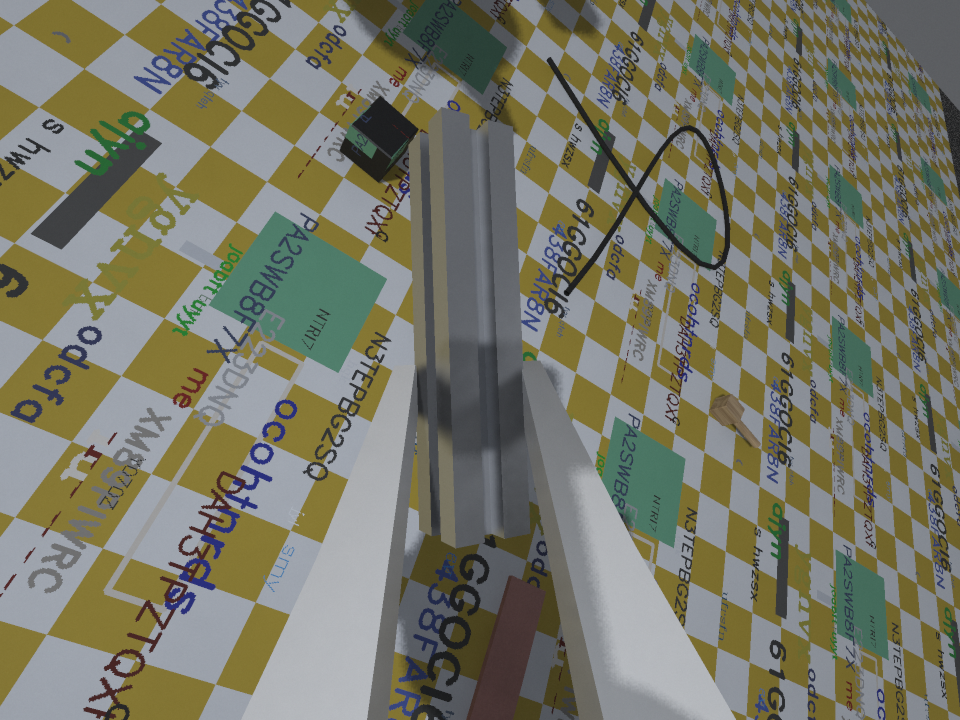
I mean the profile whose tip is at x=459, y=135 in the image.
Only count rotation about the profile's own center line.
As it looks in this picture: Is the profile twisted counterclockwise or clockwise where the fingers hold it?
Clockwise
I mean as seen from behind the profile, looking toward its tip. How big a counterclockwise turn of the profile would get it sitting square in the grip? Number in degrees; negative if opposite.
28
